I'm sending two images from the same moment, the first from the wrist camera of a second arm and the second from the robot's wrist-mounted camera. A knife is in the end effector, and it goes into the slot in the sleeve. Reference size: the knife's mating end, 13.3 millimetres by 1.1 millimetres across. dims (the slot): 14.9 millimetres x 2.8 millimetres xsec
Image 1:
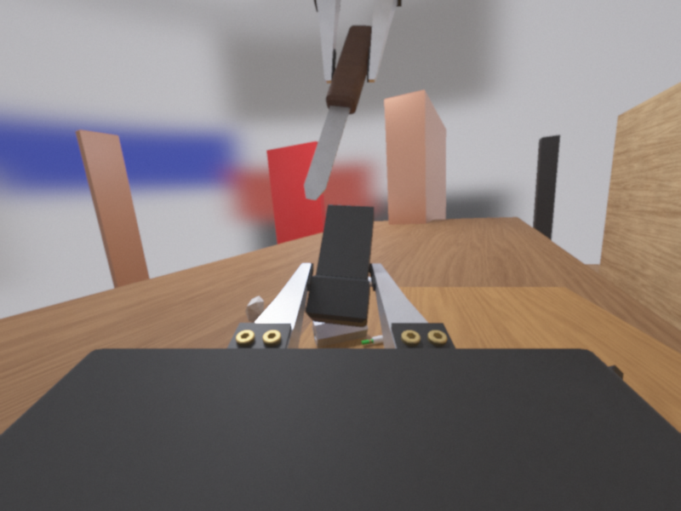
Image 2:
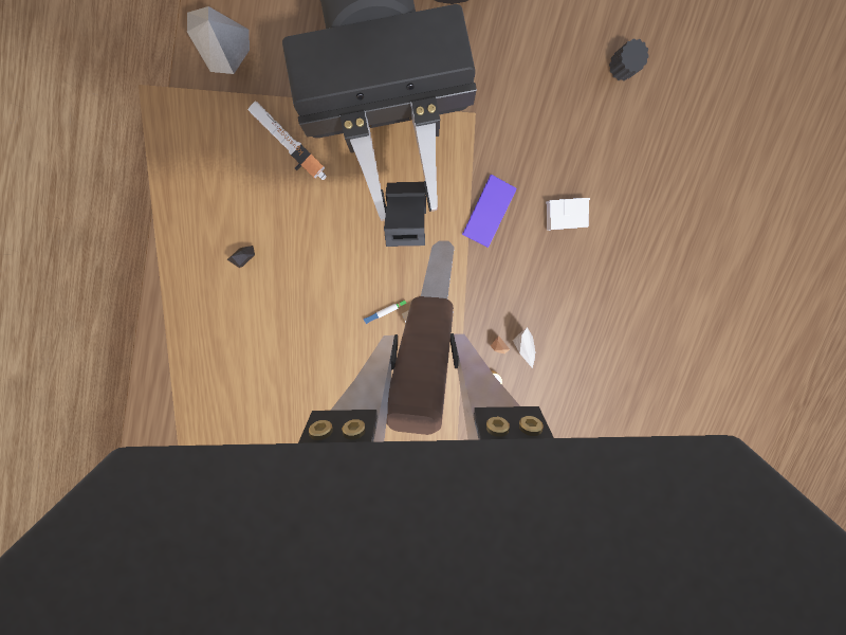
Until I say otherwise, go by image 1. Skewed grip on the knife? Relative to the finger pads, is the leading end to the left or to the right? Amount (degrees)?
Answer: Left, 8°
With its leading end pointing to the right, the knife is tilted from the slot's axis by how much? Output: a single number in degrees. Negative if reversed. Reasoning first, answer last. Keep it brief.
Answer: Leading end at (311, 199)
50 mm back along its center line: (333, 128)
If it were straight, that would be at (324, 135)
The difference has a component of 8.6 px to the right
At about 1.58 px/mm, that's 8.6 / 1.58 = 5.4 mm
Its rear end leans asin(5.4 / 50) = 6° that way, so its leading end points to the left
Answer: -6
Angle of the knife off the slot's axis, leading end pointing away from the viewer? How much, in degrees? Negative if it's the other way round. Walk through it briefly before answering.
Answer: Leading end at (311, 199)
50 mm back along its center line: (333, 128)
If it were straight, that would be at (324, 135)
The difference has a component of 8.8 px toward the viewer
At about 1.23 px/mm, that's 8.8 / 1.23 = 7.2 mm
Its rear end leans asin(7.2 / 50) = 8° that way, so its leading end points away from the viewer
Answer: 8
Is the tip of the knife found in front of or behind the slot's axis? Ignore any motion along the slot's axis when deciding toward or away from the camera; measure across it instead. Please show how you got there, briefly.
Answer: Image 1: leading end at (311, 199), slot at (351, 211)
Image 2: leading end at (444, 241), slot at (404, 237)
Let g be the gap along the axis, d the offset away from image 1's camera, and s the offset to the right in image 1
s ≈ -24.1 mm
In image 1 it looks 4.0 mm out along the axis: 0.85 g - 0.53 d - 0.05 s = 4.0
In image 2 it looks 0.7 mm out along the axis: 0.55 g + 0.79 d + 0.27 s = 0.7
Solving: g = 6.3 mm, d = 4.8 mm
Answer: Behind
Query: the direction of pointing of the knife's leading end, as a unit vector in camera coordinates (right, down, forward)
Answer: [-0.25, 0.94, -0.25]
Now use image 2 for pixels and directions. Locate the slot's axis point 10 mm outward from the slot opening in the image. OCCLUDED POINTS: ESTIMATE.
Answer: (404, 246)
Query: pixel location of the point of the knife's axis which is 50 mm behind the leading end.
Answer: (436, 287)
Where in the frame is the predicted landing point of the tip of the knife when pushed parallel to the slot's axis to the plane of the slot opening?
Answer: (443, 235)
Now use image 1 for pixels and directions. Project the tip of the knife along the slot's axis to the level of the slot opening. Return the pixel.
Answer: (309, 208)
